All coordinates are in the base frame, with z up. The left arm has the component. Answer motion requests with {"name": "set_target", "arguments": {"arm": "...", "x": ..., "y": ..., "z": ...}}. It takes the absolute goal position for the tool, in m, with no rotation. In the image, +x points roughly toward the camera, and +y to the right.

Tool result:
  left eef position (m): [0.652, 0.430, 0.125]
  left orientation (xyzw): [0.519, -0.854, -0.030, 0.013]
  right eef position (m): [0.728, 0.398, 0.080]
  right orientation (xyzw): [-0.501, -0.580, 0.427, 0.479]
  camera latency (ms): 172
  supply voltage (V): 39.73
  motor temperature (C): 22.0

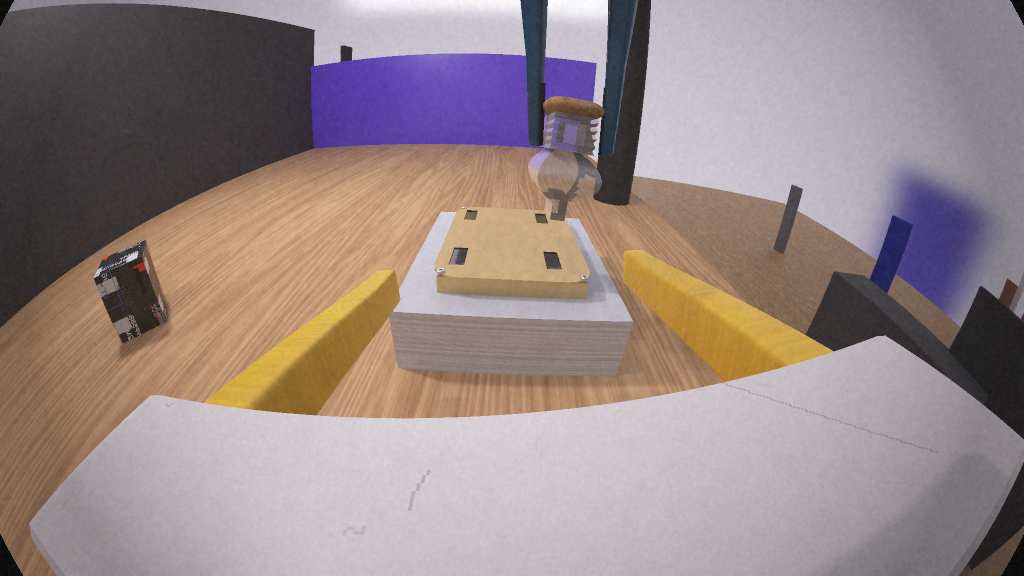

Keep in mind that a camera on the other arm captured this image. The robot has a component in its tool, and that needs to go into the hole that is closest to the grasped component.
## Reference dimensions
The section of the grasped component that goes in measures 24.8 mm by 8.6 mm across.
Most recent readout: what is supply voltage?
39.73 V
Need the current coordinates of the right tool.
[0.728, 0.398, 0.080]
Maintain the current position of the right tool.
{"name": "set_target", "arguments": {"arm": "right", "x": 0.728, "y": 0.398, "z": 0.080}}
